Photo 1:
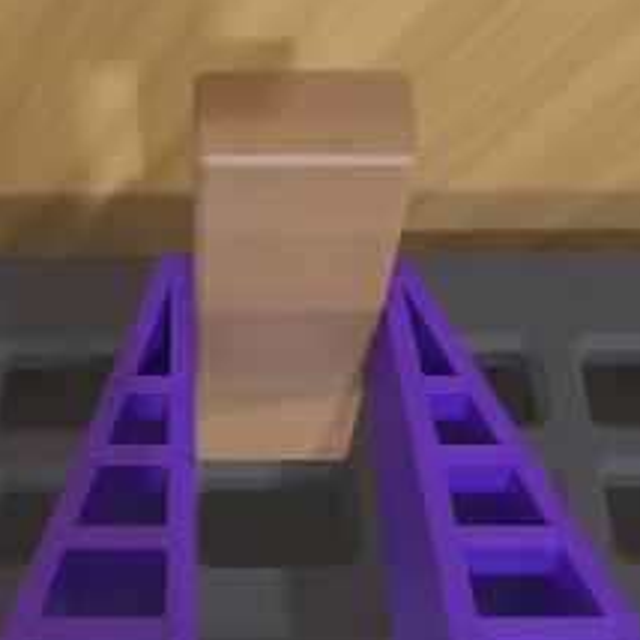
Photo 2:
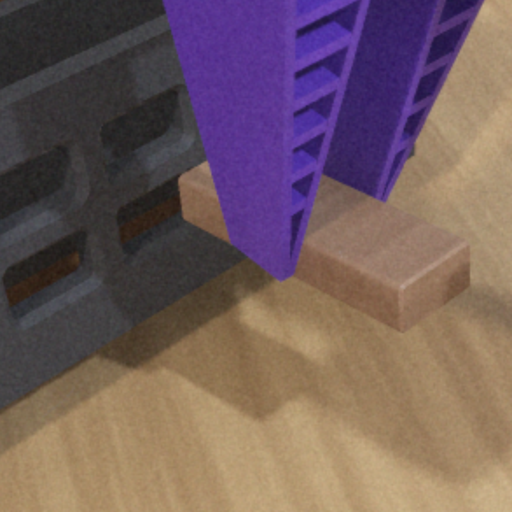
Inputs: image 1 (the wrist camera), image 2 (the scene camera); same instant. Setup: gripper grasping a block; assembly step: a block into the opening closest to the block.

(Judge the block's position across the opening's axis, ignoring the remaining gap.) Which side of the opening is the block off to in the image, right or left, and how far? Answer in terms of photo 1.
Left, 2.2 mm
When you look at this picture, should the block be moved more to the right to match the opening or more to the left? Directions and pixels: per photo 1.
right
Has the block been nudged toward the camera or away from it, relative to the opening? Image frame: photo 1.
Away from it
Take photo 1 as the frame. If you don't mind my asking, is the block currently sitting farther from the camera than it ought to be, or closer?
farther
